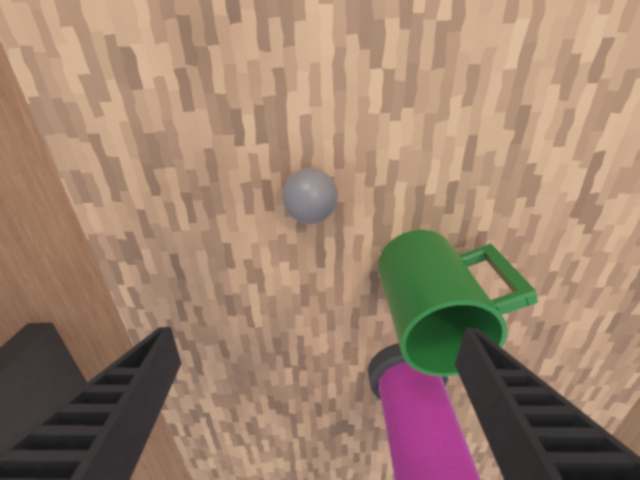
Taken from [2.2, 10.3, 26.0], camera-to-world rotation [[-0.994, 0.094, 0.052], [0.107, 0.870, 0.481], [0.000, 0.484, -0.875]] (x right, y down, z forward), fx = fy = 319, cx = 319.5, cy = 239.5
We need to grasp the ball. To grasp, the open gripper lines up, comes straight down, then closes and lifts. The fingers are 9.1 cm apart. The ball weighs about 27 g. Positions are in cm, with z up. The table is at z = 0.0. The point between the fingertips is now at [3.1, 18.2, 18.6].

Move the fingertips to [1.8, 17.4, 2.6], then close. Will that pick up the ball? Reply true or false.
false

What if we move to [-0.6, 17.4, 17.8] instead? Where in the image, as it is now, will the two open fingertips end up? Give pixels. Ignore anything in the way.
[287, 298] and [565, 299]

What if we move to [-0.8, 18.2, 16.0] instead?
[301, 285] and [536, 286]

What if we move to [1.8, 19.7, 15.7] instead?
[245, 315] and [460, 316]

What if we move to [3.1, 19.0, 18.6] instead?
[184, 364] and [457, 365]
